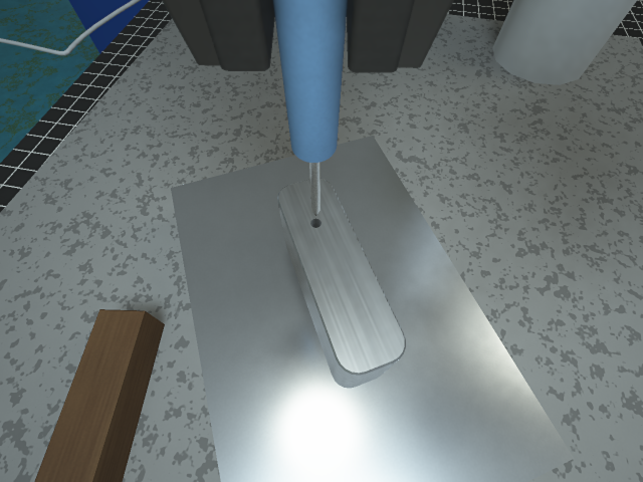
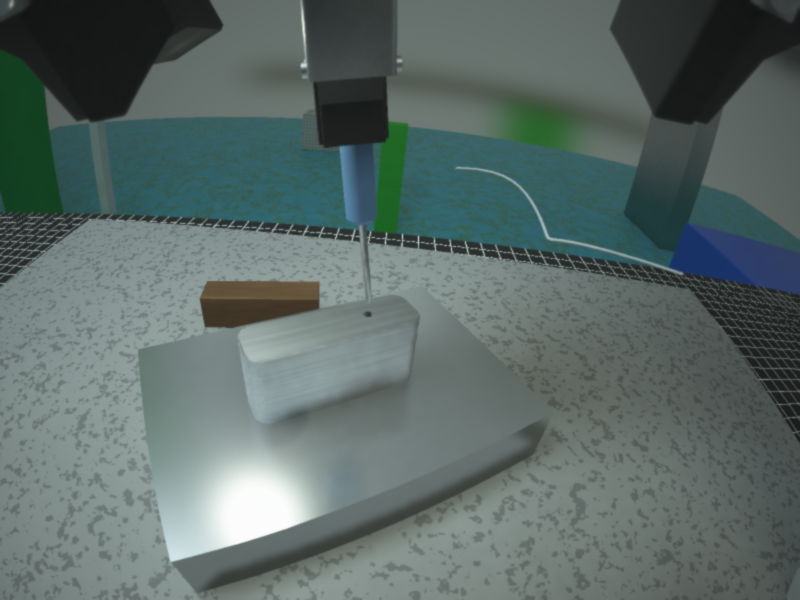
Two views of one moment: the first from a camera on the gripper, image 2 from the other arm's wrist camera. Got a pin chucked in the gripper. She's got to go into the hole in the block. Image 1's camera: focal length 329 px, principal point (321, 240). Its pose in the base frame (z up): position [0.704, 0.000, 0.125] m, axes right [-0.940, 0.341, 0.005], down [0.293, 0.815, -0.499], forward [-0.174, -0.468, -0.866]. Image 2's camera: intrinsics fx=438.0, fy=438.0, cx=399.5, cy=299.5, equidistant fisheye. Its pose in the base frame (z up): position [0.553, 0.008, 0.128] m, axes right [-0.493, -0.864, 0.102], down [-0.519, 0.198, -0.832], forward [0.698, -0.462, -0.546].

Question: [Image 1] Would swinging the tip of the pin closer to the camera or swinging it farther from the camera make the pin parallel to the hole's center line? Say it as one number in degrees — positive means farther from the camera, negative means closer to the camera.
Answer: -8
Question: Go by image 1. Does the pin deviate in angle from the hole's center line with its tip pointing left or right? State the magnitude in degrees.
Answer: 0°
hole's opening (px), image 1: (316, 223)
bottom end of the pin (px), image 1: (315, 215)
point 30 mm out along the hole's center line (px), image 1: (315, 166)
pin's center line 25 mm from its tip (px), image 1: (314, 176)
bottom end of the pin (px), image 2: (369, 305)
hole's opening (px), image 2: (367, 314)
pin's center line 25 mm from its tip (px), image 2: (364, 250)
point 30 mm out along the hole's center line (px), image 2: (372, 249)
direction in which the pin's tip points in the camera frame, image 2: [0.03, 0.82, 0.57]
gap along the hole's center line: 4.6 mm
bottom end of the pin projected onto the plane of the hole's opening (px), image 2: (368, 314)
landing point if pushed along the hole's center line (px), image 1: (316, 222)
